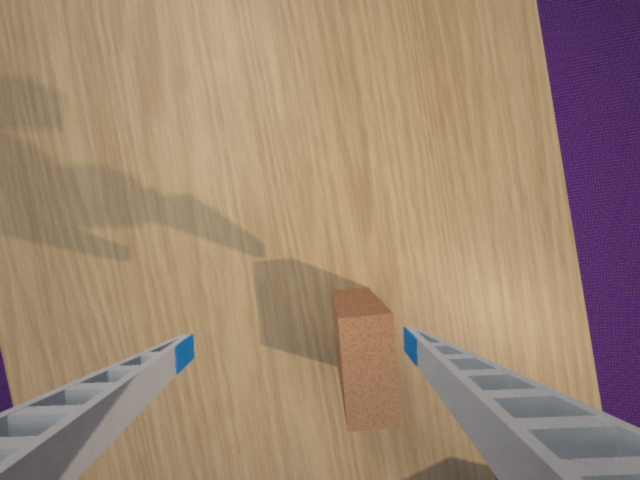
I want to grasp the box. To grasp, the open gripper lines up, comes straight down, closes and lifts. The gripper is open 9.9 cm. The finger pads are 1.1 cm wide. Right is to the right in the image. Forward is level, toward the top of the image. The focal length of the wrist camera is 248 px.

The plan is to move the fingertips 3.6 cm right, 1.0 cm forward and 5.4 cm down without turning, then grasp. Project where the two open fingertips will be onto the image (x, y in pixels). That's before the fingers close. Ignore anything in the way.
(285, 295) and (428, 291)

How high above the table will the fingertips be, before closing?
4.5 cm

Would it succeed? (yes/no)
no

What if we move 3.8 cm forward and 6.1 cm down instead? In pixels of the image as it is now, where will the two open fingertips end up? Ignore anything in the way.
(235, 254) and (374, 250)

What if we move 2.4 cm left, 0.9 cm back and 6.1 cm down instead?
(202, 319) and (340, 315)

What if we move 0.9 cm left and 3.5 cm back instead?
(175, 418) and (383, 411)

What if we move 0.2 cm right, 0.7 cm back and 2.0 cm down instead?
(216, 341) and (394, 335)

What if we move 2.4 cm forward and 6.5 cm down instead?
(237, 273) and (373, 269)

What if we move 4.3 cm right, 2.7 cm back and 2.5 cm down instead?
(291, 371) and (462, 365)

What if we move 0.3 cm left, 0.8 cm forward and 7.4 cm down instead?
(238, 292) and (367, 288)
